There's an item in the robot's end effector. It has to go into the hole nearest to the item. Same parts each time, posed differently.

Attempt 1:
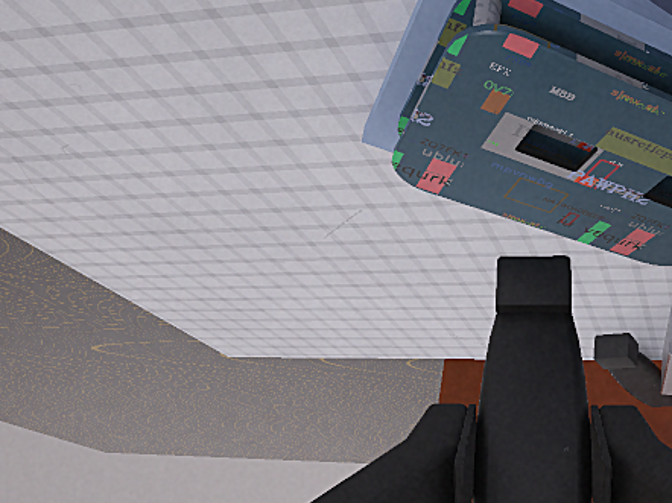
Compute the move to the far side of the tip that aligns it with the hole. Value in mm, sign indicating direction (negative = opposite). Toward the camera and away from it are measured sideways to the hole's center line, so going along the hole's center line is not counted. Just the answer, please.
-4.6

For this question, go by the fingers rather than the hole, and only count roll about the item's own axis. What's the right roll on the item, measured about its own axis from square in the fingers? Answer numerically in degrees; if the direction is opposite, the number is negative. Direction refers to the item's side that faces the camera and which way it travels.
-1.6

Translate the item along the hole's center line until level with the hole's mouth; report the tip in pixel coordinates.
x=546, y=159

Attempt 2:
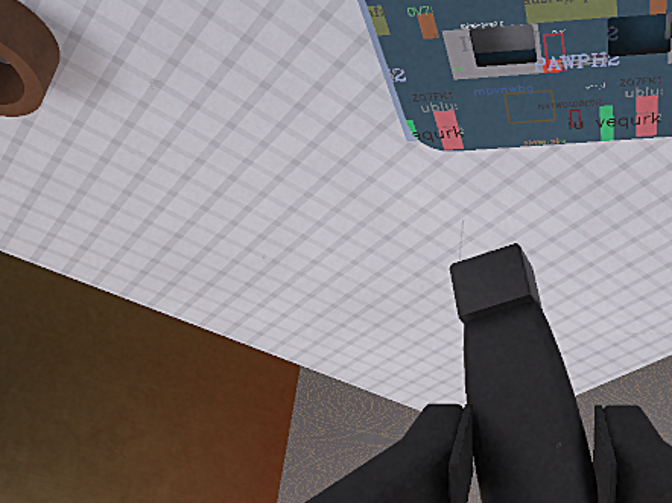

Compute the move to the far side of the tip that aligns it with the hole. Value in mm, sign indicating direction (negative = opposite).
-1.6

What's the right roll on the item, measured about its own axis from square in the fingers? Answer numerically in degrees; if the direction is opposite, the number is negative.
-15.6

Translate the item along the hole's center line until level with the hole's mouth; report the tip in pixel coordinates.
x=500, y=51

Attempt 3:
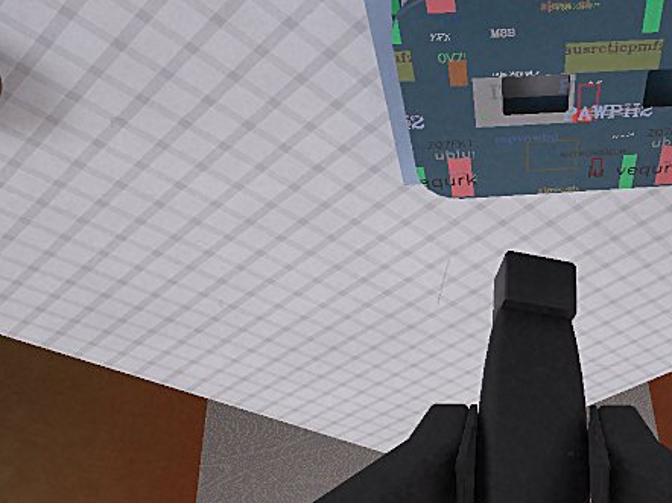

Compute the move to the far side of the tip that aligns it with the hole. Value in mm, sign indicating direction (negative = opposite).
-7.4

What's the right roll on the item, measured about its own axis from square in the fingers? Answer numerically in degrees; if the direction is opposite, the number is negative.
16.4

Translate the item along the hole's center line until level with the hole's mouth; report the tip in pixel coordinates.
x=517, y=120

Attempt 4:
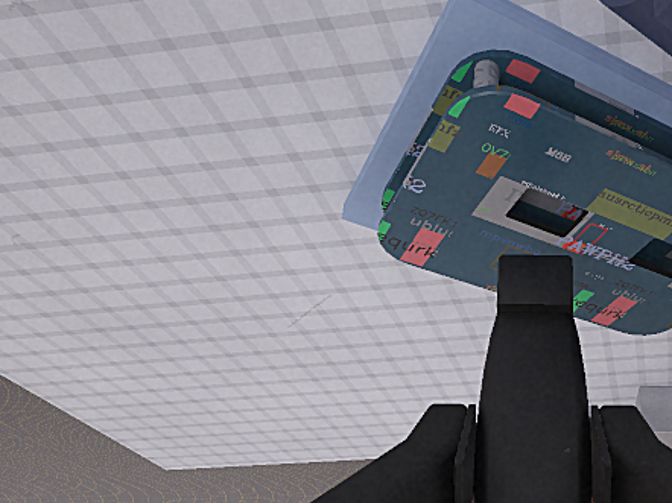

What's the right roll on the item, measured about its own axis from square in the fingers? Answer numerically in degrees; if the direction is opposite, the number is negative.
0.0

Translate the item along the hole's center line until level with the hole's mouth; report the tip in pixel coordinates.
x=536, y=213

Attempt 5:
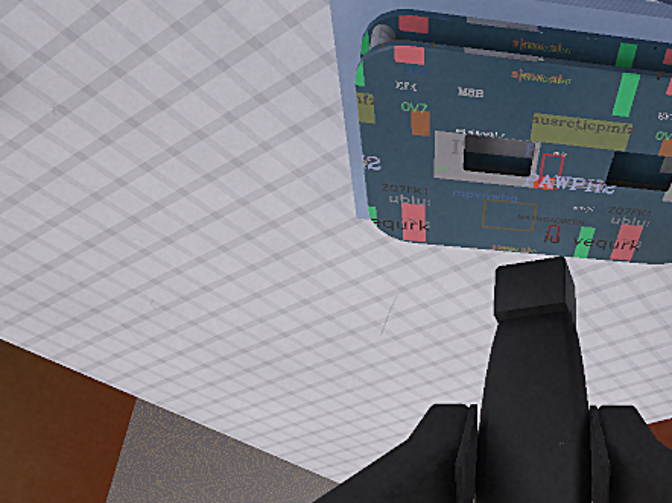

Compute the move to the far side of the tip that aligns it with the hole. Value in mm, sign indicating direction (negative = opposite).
-6.4

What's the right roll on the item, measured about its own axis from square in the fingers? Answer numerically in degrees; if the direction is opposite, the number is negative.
-15.4

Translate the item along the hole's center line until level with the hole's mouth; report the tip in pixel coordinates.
x=537, y=177

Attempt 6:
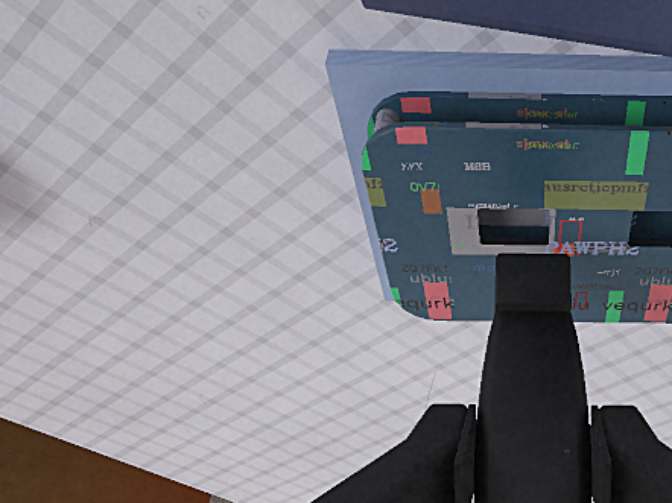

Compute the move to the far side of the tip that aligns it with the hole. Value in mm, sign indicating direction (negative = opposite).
-0.1

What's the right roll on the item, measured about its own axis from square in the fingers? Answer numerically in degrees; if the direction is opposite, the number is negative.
0.0

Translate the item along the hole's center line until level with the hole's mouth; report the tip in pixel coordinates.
x=533, y=228

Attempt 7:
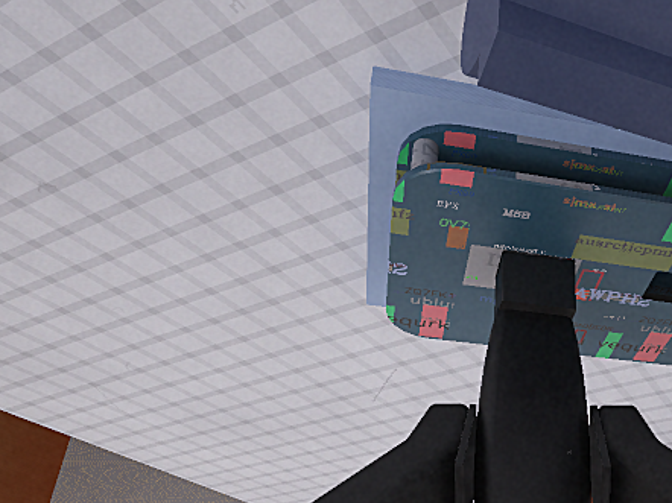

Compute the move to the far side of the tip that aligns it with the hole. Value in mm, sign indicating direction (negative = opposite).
0.0

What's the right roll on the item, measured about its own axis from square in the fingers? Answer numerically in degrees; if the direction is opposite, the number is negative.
11.5

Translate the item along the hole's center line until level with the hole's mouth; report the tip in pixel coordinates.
x=534, y=269

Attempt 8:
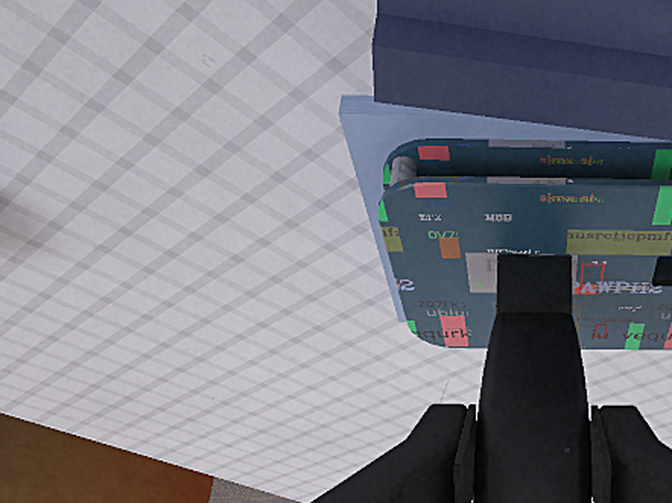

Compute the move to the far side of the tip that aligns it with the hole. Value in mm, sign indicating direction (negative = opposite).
0.0

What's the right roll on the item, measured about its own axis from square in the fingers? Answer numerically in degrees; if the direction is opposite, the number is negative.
0.0

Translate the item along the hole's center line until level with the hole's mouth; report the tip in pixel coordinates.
x=534, y=269
